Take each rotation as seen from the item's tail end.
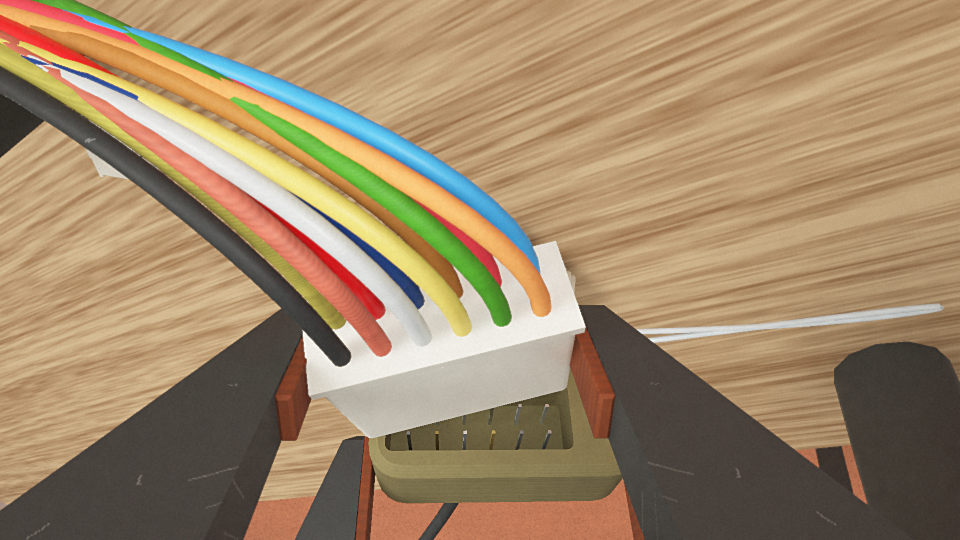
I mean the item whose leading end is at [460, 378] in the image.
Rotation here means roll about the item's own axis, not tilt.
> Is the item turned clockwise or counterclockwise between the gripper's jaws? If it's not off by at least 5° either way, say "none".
counterclockwise
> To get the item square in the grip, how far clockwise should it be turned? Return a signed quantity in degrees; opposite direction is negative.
12
